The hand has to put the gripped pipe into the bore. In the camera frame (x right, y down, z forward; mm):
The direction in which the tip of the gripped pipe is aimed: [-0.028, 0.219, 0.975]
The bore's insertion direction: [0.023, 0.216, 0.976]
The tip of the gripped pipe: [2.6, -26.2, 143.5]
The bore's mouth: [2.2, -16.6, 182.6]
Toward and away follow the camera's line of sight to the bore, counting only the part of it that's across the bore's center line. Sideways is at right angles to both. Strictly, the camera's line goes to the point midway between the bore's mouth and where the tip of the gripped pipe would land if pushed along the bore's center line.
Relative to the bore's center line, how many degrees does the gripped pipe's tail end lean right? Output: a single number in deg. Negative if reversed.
3
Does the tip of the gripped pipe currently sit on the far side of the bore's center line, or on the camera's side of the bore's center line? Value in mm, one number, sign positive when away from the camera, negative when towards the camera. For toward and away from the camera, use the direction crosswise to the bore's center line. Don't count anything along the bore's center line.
1
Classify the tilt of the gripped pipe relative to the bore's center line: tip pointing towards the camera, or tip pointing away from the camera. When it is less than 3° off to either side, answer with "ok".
ok
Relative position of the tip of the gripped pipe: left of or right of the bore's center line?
right
